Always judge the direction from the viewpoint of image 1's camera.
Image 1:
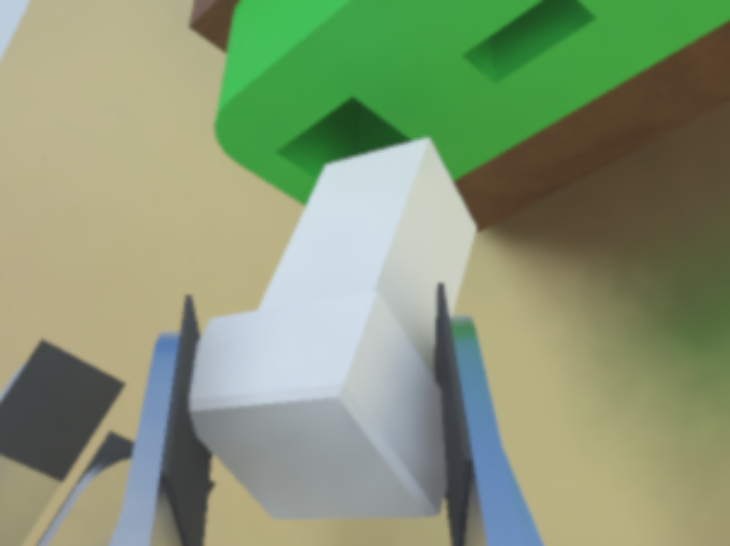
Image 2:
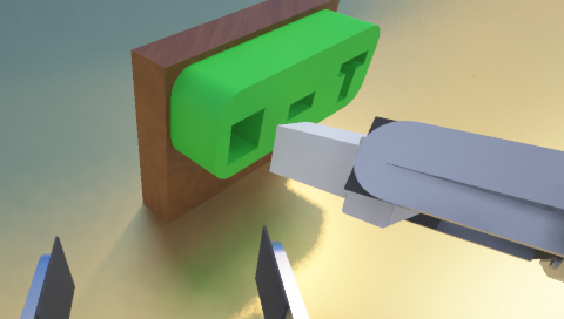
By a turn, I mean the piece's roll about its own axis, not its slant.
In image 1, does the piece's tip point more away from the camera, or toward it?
away

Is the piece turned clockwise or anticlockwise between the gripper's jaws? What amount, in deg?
anticlockwise, 27°

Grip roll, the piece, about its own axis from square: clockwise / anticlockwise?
anticlockwise
